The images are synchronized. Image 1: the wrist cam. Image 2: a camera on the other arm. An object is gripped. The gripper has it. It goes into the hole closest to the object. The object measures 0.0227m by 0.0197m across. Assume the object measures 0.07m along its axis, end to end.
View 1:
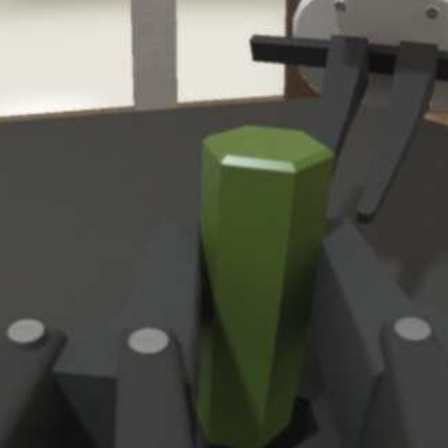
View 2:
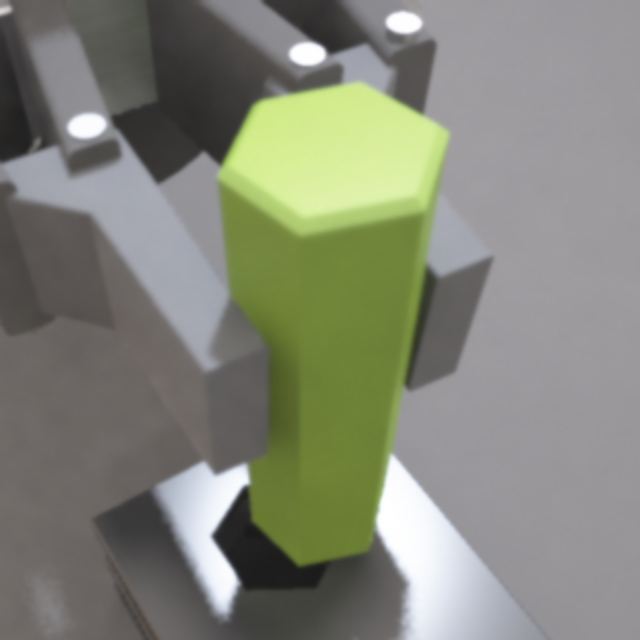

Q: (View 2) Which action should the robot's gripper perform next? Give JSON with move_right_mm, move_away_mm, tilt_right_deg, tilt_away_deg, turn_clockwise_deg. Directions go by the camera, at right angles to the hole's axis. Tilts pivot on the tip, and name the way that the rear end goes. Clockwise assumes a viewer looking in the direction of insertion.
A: {"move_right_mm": -6.4, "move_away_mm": -4.7, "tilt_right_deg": 2, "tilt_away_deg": 0, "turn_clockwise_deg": 10}
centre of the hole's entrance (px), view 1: (274, 419)
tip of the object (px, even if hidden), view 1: (241, 419)
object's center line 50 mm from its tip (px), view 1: (259, 246)
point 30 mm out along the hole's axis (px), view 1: (284, 328)
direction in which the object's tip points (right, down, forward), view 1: [-0.03, 0.97, 0.25]
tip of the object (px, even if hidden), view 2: (318, 509)
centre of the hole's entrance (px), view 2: (278, 534)
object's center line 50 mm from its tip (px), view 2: (327, 298)
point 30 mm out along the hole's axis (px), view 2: (282, 433)
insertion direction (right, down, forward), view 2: [0.03, 0.51, 0.86]
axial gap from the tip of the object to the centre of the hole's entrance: 1.3 mm
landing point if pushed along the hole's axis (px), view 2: (318, 513)
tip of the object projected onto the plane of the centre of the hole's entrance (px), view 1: (241, 422)

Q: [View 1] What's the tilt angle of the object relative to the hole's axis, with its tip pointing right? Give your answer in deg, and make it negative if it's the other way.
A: -2

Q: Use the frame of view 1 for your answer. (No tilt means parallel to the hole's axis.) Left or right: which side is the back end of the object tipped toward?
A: Right
